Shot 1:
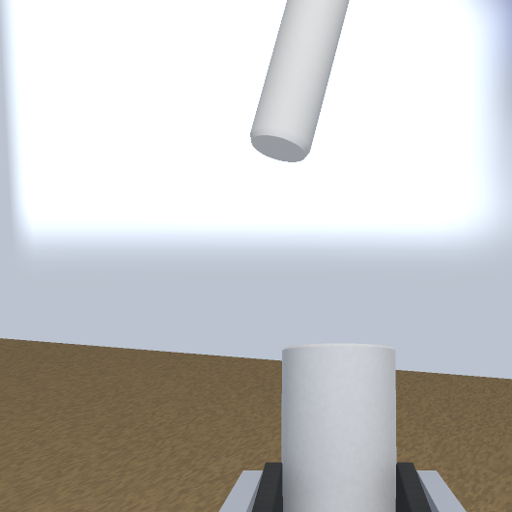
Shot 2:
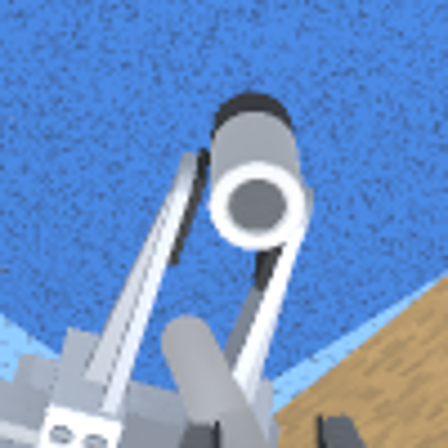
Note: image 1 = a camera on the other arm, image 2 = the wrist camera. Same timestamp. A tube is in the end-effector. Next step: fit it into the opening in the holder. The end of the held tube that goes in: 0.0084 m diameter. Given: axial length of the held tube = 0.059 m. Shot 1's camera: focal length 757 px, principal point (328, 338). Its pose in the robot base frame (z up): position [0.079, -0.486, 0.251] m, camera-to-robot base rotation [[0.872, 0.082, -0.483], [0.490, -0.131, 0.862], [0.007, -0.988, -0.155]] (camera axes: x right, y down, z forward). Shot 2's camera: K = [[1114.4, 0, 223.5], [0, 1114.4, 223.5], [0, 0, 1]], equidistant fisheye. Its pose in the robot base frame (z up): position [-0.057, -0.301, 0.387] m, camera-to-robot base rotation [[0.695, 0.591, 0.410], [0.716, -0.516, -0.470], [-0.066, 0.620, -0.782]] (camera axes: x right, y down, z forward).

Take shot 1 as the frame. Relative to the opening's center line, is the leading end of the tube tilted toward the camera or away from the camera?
Toward
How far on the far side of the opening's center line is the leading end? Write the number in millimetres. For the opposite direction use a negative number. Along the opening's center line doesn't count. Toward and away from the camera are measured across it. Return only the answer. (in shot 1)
-14.1
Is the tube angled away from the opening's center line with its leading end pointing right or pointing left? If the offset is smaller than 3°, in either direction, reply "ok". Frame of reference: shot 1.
Left
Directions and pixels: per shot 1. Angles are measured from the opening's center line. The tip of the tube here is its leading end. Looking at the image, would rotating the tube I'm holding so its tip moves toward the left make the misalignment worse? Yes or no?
Yes
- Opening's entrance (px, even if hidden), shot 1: (338, 348)
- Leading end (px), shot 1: (278, 149)
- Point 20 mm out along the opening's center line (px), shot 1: (338, 217)
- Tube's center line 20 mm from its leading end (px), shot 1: (313, 18)
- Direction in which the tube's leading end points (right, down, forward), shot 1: [-0.23, 0.96, -0.18]
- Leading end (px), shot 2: (184, 336)
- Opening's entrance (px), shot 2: (257, 207)
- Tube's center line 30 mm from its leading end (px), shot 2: (232, 440)
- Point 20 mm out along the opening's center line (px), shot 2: (260, 257)
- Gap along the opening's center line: 25.7 mm
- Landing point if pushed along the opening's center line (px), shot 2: (189, 264)
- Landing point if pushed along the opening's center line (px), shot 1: (277, 339)
